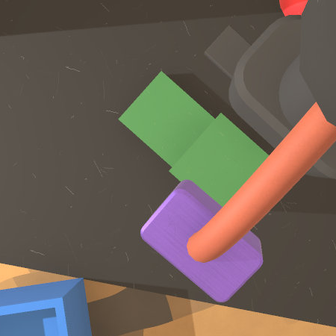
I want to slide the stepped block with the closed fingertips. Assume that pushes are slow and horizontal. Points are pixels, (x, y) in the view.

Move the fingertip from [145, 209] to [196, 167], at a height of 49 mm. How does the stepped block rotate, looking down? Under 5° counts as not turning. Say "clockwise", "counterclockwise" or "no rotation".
no rotation
